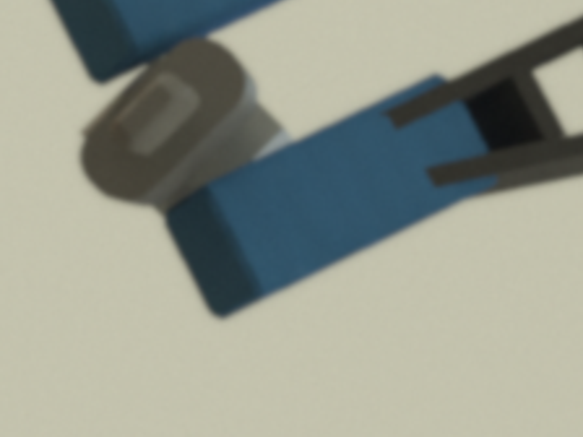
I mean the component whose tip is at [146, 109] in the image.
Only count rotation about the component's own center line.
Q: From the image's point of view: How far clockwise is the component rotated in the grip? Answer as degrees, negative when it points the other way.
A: -18
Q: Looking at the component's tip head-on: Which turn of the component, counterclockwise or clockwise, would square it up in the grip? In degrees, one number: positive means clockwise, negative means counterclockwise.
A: 18
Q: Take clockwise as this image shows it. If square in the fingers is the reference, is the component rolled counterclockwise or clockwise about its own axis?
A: Counterclockwise
